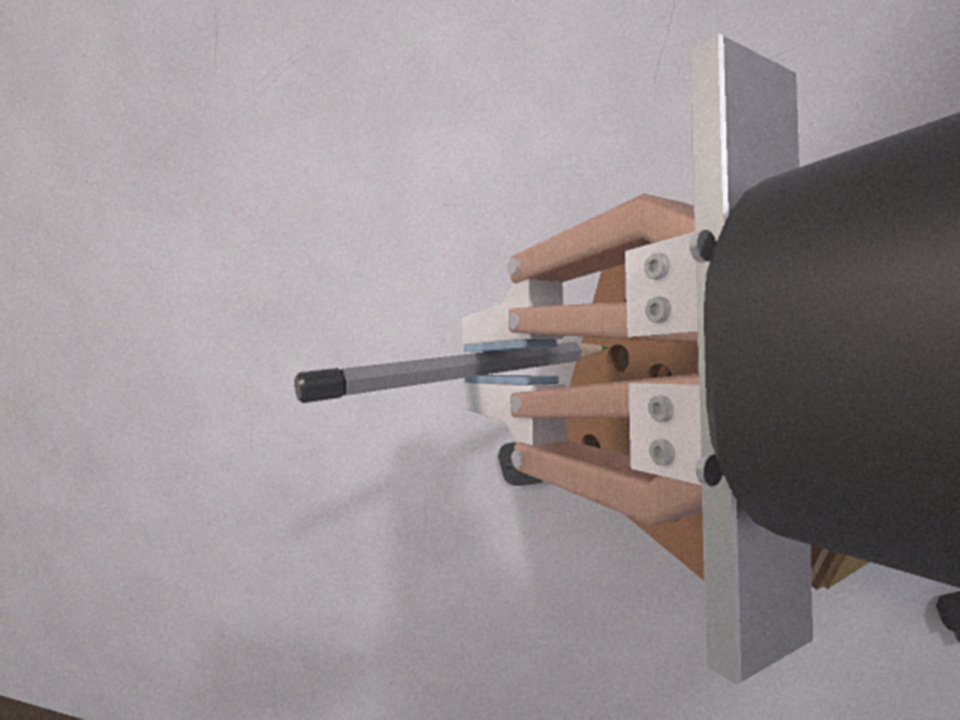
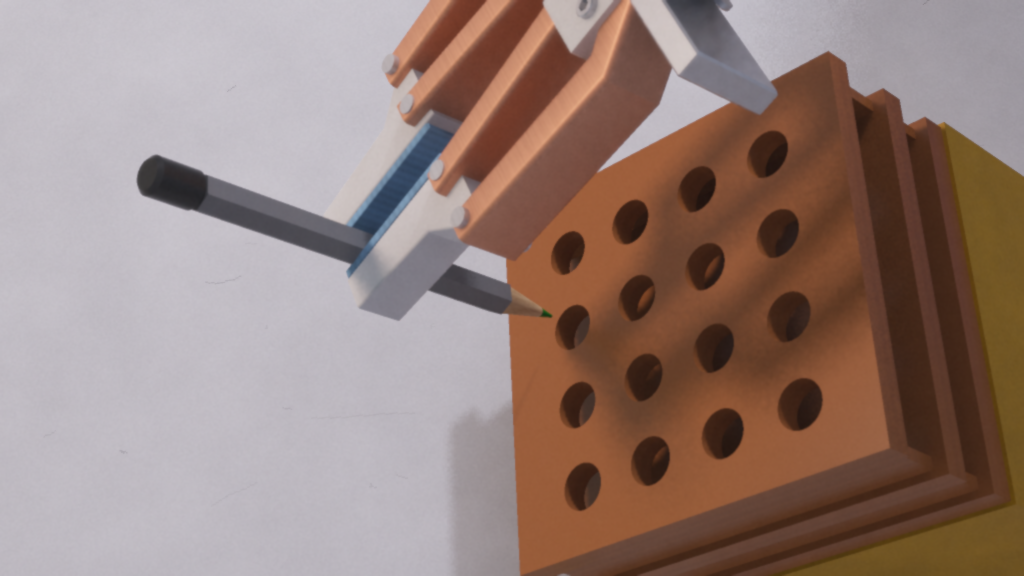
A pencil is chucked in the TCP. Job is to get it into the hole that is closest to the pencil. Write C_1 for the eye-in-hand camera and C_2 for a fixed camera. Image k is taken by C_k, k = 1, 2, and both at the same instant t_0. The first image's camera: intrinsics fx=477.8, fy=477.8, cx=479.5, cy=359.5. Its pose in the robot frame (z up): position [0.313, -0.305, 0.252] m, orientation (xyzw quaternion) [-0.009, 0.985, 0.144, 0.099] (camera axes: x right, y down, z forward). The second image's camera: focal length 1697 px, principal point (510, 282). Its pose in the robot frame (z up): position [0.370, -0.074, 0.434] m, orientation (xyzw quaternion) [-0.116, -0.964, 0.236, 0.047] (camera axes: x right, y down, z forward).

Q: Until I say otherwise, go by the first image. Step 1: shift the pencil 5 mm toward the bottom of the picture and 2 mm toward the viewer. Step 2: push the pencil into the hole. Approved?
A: Not yet. Swing the pencil's back end 5° toward the top of the picture, pivoting on its leading end. Then make that move, and guide it straight in.
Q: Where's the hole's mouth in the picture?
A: (617, 358)
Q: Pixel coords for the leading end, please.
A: (607, 347)
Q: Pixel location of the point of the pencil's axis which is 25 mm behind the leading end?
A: (563, 353)
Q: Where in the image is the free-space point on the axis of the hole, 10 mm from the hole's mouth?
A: (600, 358)
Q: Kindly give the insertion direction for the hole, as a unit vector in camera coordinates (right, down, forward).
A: [0.83, -0.02, 0.55]
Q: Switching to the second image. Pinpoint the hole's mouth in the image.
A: (572, 327)
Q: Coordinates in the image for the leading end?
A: (551, 316)
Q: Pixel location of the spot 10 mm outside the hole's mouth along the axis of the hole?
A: (544, 315)
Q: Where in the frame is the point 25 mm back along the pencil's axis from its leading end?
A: (482, 292)
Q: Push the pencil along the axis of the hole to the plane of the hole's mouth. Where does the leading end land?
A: (560, 320)
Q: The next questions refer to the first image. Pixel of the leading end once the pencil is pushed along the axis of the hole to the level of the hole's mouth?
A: (613, 347)
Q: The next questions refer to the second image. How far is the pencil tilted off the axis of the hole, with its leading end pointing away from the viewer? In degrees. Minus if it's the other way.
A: 4
